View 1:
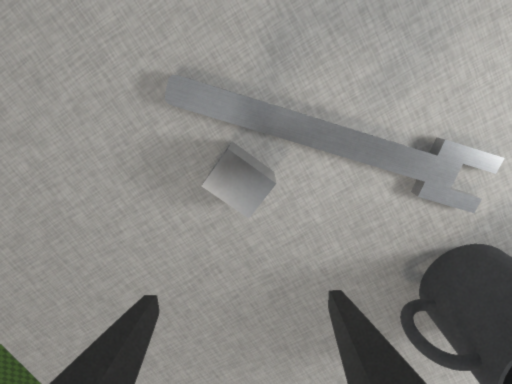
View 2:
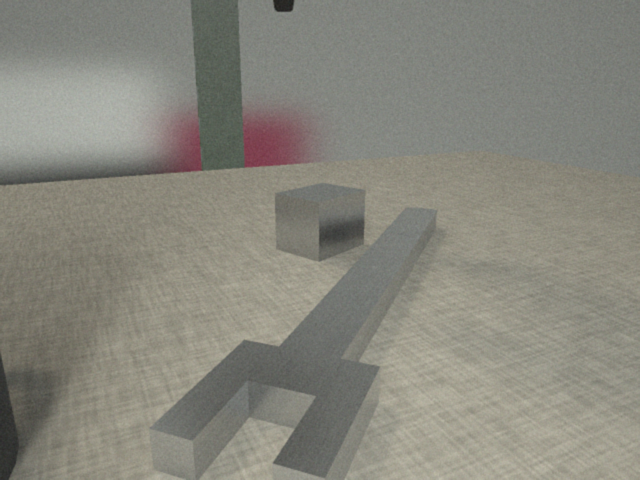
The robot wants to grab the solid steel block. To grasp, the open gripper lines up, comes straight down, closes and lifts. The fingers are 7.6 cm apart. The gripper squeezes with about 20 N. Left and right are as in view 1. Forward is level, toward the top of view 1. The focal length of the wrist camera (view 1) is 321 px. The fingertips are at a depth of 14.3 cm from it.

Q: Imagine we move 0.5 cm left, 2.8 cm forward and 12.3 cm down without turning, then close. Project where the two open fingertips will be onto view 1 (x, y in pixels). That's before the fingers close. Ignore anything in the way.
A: (194, 173) and (291, 170)

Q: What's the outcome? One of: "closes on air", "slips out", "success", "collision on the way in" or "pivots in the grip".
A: success
